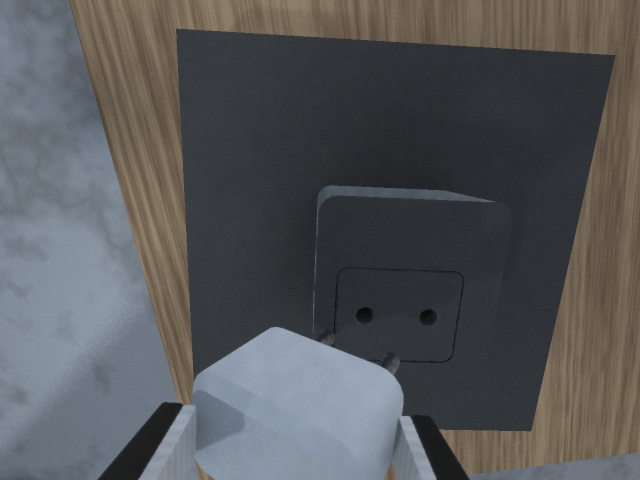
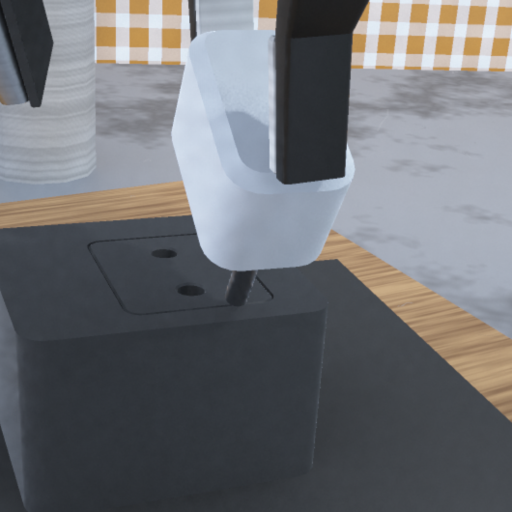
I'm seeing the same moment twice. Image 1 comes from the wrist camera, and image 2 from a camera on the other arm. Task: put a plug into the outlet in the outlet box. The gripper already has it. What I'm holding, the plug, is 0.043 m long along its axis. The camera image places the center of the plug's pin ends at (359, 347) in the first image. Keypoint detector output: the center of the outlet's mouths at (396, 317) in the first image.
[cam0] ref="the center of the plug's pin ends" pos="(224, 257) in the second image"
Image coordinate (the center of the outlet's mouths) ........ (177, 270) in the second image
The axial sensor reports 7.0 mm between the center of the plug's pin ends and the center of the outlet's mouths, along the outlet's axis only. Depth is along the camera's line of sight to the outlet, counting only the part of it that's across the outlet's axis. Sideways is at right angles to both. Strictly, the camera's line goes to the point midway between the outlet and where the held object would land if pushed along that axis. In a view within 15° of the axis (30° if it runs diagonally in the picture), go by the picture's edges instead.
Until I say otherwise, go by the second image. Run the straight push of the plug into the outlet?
Not yet. Tilt the plug's tail end 8° left and 30° farther from the camera, pivoting on its leading end. Move the plug 9.2 mm left and 9.3 mm farther from the camera. Then push it straight in.

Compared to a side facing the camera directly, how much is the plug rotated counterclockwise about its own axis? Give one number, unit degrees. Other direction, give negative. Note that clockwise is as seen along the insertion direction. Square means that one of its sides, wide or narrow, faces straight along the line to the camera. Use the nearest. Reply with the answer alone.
27
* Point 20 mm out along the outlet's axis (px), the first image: (418, 357)
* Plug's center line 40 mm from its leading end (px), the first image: (265, 454)
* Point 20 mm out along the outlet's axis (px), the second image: (179, 175)
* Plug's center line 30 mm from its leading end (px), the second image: (257, 151)
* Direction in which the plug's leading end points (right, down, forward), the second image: [-0.23, 0.53, 0.81]
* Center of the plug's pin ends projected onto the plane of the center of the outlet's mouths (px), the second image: (222, 291)
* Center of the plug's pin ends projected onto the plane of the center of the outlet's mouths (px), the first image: (356, 333)

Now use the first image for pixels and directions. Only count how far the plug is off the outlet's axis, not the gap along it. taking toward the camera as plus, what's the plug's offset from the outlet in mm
-0.7 mm

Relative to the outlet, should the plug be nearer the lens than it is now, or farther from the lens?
Nearer
